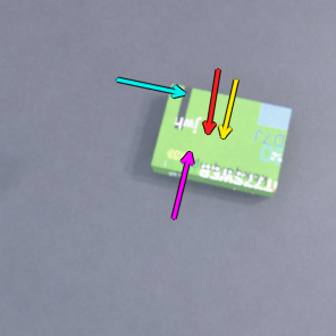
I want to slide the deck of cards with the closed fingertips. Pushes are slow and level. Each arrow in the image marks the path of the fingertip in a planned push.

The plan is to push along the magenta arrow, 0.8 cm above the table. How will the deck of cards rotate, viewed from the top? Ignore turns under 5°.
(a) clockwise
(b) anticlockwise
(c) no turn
a
